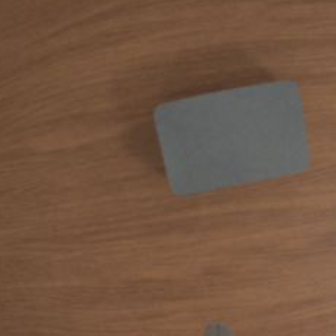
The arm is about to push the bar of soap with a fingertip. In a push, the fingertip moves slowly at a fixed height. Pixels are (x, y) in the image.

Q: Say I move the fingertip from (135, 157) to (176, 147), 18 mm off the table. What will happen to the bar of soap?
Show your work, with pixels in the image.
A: In the image, it goes mostly right.
The center of mass is at (232, 135).
The push's line passes through the center of mass.
Pushing right, through the center of mass, slides it with almost no turn.
Answer: It slides along with almost no turn.
